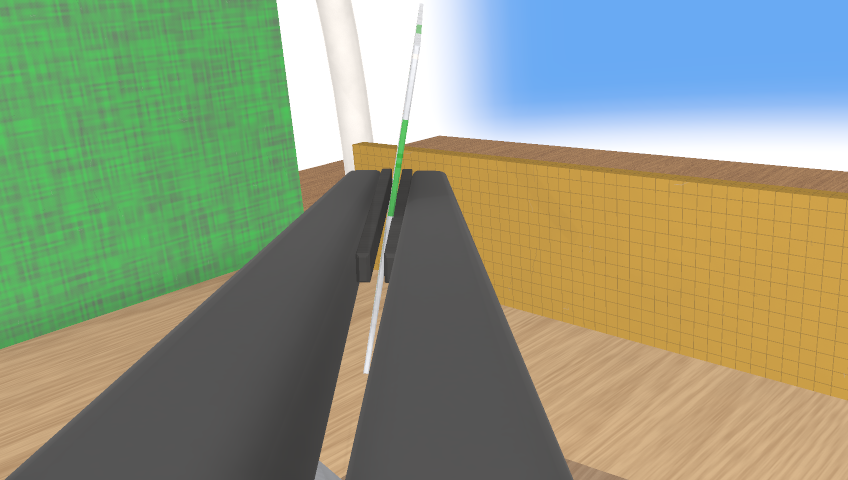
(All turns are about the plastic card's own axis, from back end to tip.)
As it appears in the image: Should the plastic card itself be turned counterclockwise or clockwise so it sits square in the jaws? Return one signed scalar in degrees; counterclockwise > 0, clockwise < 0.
+9
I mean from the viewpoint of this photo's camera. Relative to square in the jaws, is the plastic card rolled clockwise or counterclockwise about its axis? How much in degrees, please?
9° clockwise
